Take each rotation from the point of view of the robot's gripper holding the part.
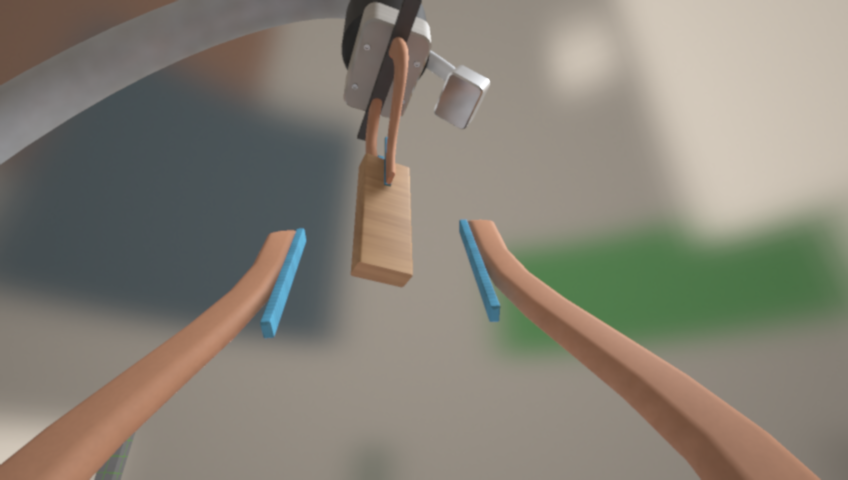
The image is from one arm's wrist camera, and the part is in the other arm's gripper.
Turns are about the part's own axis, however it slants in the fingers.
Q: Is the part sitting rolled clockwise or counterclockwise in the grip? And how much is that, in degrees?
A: 5 degrees counterclockwise
